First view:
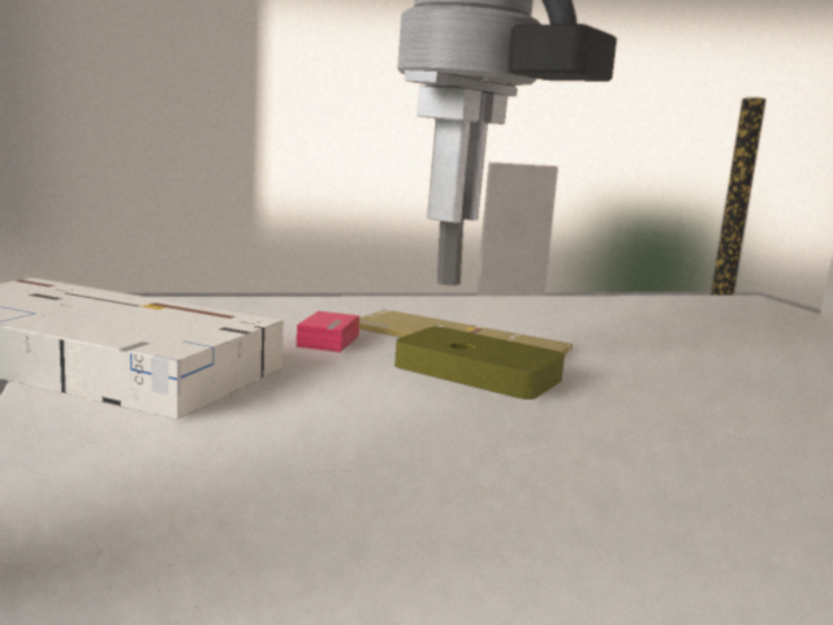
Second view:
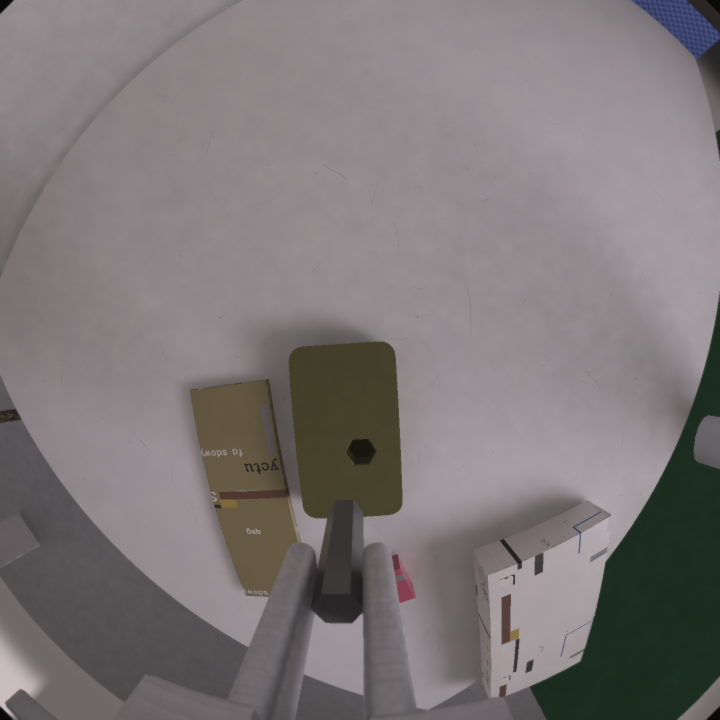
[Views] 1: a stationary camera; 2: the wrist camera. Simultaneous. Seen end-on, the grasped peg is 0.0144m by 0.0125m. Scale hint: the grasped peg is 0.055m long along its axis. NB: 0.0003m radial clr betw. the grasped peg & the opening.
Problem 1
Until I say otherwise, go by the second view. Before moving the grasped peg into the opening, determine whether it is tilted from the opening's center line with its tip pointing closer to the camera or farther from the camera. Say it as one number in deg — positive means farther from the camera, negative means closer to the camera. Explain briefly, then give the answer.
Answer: If it were straight, the grasped peg would be seen about 28° from end-on
It's seen about 30° from end-on
Its tail end leans 30 - 28 = 2° farther from the camera, so its tip points closer to the camera
=> -2
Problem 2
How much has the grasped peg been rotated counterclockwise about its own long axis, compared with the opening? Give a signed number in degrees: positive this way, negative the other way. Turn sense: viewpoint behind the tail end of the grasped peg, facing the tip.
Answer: -2
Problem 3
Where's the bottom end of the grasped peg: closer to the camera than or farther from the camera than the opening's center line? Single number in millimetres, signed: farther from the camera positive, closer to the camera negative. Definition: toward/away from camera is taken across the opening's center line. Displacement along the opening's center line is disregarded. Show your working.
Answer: The second view: tip at (345, 512), opening at (360, 452)
The first view: tip at (448, 283), opening at (462, 346)
Let g be the gap along the axis, d the offset away from the second view's camera, and s the offset to the right in the second view
s ≈ -5.4 mm
In the second view it looks 25.8 mm out along the axis: 0.28 g + 0.96 d + 0.06 s = 25.8
In the first view it looks 37.0 mm out along the axis: 0.96 g + 0.15 d - 0.22 s = 37.0
Solving: g = 34.6 mm, d = 17.1 mm
=> +17.1
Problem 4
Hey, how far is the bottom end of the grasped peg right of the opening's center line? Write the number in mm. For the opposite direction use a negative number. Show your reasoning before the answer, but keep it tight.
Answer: Tip at (345, 512), opening at (360, 452)
Gap along the axis ≈ 34.6 mm
Pushed straight in, it lands at (348, 482)
Its miss has a component of 10.6 px left
Scale that way ≈ 1.97 px/mm
Offset = 10.6 / 1.97 = 5.4 mm
=> -5.4
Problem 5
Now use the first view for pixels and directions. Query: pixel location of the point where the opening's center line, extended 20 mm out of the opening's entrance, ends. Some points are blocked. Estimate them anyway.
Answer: (464, 313)
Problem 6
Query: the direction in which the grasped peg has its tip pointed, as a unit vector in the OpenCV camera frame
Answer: [-0.04, 0.98, 0.21]
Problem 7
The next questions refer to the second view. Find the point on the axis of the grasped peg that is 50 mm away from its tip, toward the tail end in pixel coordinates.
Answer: (338, 596)
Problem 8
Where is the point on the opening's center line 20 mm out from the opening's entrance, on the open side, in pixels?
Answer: (360, 464)
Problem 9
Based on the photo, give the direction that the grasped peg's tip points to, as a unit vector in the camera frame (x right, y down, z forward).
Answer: [0.00, -0.03, 1.00]
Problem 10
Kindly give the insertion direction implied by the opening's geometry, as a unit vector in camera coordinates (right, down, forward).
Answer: [0.00, 0.01, 1.00]
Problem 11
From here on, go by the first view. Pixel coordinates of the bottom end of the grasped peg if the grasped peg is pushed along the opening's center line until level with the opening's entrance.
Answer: (444, 338)
